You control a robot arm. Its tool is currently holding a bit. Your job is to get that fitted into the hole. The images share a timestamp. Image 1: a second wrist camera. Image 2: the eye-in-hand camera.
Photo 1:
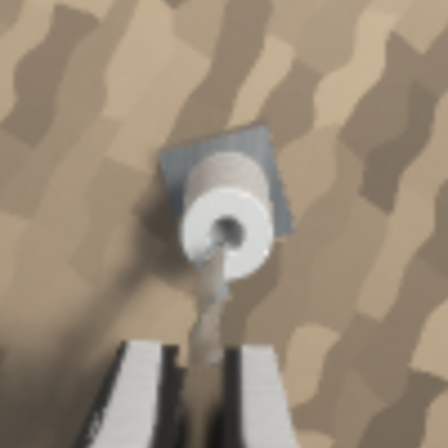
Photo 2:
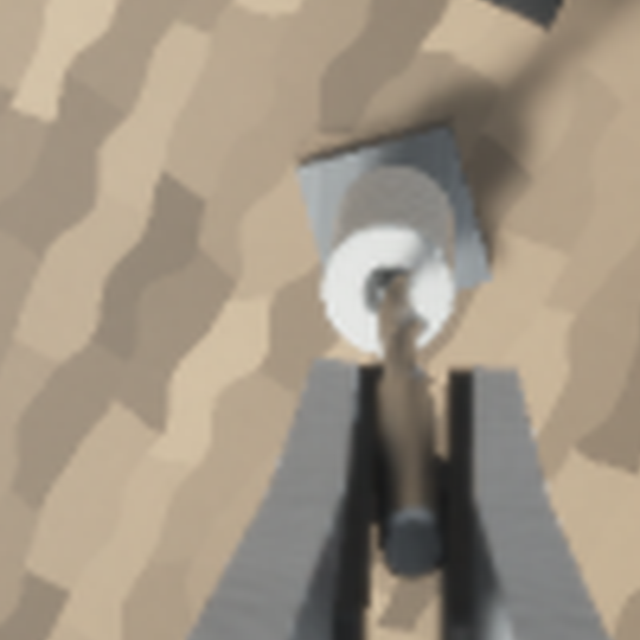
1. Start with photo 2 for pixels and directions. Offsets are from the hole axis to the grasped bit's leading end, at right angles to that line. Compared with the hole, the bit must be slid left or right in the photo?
Left
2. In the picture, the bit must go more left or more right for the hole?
More left
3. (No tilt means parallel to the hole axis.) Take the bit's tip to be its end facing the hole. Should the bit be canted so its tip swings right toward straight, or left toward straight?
Right
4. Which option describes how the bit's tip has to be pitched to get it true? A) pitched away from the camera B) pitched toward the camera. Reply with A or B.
B
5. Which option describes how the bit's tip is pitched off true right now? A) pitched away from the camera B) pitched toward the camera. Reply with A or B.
A
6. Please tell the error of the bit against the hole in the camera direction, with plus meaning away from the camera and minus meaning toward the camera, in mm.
-2.1 mm
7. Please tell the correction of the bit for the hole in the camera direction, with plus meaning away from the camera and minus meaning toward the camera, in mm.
+2.1 mm
